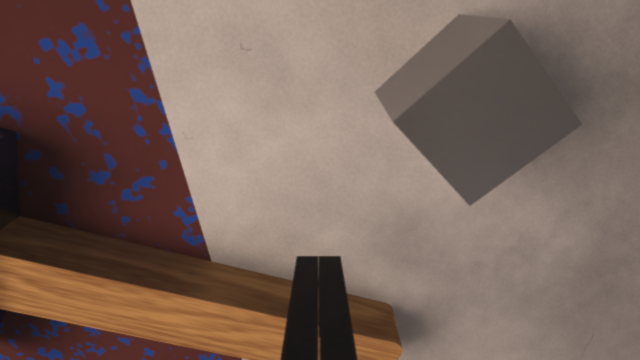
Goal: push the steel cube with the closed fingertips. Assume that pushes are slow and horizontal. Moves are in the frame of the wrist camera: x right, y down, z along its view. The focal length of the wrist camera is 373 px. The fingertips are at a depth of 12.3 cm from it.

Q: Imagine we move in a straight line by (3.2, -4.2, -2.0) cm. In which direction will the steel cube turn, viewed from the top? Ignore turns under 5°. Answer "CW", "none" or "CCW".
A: CW

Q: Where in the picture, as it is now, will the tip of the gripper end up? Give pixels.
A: (433, 130)

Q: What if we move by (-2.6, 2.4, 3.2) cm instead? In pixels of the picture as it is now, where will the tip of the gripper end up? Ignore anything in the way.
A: (256, 306)

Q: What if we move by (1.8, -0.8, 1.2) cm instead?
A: (367, 237)
